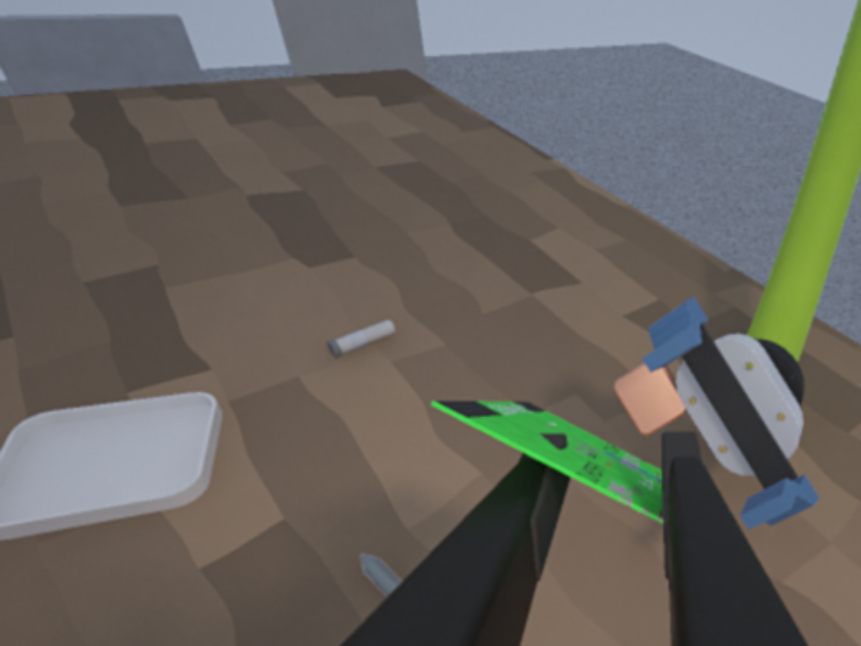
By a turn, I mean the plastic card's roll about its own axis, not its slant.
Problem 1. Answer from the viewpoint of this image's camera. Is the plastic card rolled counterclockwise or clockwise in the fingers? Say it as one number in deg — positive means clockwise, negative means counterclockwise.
28
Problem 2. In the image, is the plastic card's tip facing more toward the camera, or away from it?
Away
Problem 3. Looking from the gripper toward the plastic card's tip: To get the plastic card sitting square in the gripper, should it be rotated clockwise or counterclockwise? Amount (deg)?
28° counterclockwise
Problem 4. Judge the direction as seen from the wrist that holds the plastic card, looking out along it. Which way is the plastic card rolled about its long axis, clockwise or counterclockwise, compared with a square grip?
Clockwise
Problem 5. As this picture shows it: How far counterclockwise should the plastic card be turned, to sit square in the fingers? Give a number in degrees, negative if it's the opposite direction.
28
